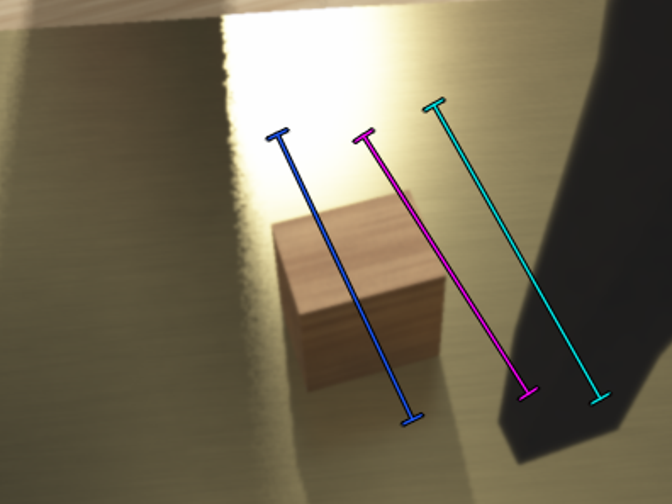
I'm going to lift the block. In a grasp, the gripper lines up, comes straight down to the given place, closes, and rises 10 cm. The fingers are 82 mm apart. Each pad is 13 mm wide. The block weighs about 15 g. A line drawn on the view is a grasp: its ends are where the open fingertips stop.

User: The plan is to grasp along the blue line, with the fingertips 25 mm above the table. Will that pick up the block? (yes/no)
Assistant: yes
